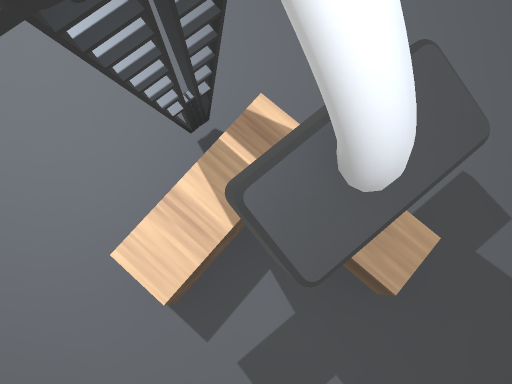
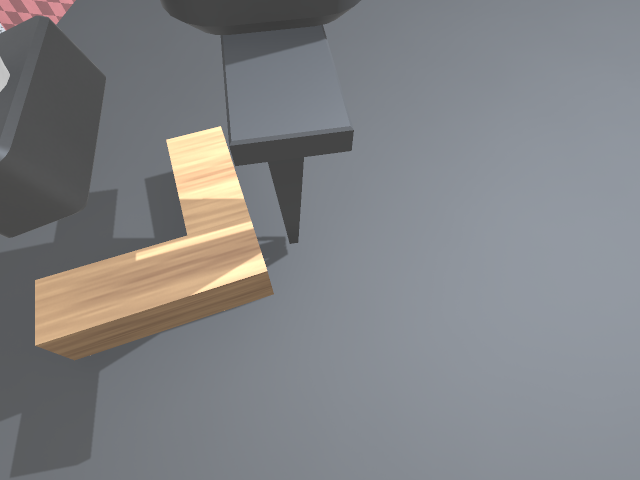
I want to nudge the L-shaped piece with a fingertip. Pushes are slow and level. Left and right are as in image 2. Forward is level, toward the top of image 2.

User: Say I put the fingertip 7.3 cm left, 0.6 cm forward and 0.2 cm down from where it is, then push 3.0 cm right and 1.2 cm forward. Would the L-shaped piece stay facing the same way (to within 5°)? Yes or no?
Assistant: No
